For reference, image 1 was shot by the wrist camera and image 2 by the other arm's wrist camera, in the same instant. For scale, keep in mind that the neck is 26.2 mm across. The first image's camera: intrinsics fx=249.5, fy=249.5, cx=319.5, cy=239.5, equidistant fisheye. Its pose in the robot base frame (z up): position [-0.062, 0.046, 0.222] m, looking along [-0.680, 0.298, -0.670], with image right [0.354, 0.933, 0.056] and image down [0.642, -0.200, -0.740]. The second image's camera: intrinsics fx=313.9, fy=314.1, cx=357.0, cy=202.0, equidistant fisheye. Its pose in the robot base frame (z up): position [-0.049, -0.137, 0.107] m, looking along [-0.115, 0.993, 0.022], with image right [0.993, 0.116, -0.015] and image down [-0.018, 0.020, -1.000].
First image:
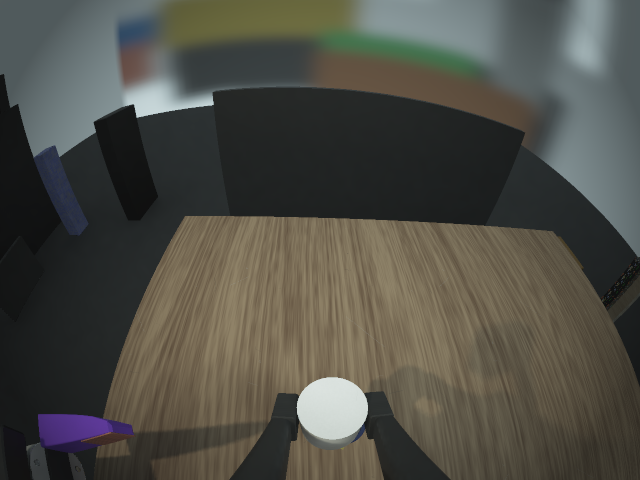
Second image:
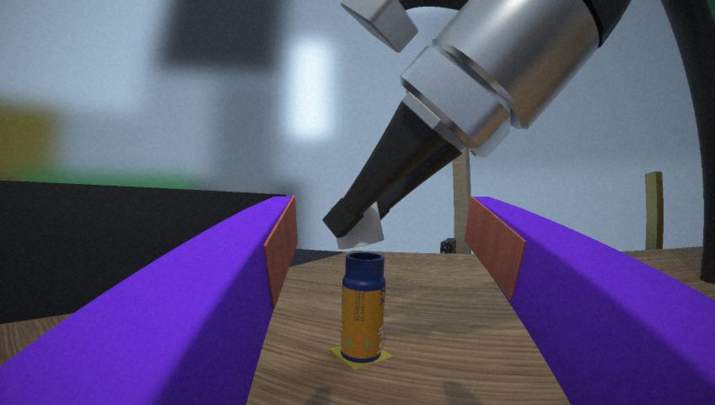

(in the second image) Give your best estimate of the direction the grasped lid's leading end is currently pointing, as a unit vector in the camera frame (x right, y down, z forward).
[0.20, 0.98, -0.06]

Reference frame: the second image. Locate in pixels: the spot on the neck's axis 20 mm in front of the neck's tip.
(366, 226)

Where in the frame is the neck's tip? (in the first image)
(342, 422)

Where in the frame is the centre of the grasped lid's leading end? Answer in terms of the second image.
(361, 244)

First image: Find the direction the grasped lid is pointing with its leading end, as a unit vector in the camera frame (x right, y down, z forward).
[0.00, 0.85, 0.53]

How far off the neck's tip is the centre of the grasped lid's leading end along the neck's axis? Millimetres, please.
9.1 mm

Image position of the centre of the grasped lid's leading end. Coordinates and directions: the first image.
(330, 423)

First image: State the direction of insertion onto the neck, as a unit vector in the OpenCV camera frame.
[-0.01, 0.68, 0.73]

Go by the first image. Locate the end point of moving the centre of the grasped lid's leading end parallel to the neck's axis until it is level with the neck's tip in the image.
(329, 423)

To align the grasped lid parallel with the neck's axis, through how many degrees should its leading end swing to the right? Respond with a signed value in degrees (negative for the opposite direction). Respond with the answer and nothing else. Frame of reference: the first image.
-0.7

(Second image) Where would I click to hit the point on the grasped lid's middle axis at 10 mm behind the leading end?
(358, 229)

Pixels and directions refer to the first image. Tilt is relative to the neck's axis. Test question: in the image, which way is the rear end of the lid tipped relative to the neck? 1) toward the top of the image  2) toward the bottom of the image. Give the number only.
1

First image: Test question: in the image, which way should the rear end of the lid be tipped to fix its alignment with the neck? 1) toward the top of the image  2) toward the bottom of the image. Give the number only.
2

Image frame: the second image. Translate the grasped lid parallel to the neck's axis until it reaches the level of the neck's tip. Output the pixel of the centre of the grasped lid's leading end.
(360, 258)

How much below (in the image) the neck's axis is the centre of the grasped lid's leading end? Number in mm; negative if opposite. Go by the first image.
0.3

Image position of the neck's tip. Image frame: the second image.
(365, 256)

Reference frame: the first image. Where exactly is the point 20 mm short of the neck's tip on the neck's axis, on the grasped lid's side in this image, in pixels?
(346, 421)
